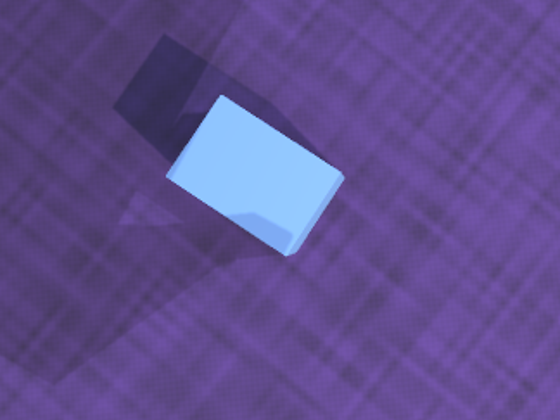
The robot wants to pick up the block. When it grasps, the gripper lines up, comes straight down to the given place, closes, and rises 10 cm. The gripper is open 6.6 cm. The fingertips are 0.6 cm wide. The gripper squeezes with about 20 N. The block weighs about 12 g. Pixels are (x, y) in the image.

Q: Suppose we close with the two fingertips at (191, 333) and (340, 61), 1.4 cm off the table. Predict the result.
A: It's held firmly, and lifts cleanly.
